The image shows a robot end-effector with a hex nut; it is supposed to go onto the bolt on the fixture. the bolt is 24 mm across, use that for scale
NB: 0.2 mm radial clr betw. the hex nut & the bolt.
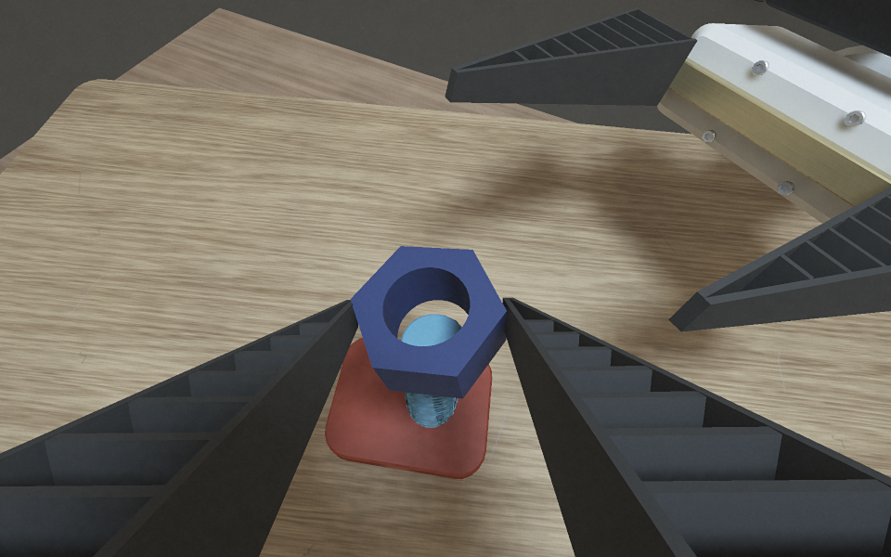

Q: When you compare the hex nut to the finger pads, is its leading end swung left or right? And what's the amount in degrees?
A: Right, 6°
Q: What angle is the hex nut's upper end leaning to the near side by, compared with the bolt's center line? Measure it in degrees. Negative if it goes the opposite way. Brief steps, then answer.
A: Leading end at (435, 334)
20 mm back along its center line: (426, 305)
If it were straight, that would be at (437, 305)
The difference has a component of 0.0 px to the near side
At about 3.22 px/mm, that's 0.0 / 3.22 = 0.0 mm
Its upper end leans asin(0.0 / 20) = 0° that way
Answer: 0
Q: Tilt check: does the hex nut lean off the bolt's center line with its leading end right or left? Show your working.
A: Leading end at (435, 334)
20 mm back along its center line: (426, 305)
If it were straight, that would be at (437, 305)
The difference has a component of 11.2 px left
At about 3.6 px/mm, that's 11.2 / 3.6 = 3.1 mm
Its upper end leans asin(3.1 / 20) = 9° that way, so its leading end points right
Answer: Right
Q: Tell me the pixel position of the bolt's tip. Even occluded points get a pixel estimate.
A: (434, 344)
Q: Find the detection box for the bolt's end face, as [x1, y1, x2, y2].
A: [402, 314, 467, 376]
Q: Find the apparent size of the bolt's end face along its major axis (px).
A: 65 px
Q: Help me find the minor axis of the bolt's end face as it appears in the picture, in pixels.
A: 61 px
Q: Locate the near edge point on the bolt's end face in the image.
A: (432, 376)
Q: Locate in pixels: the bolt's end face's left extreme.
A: (402, 342)
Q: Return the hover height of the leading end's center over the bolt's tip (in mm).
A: 8.6 mm
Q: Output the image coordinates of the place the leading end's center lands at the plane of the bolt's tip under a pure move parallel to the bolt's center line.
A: (434, 344)
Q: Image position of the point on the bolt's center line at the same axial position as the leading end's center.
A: (435, 334)
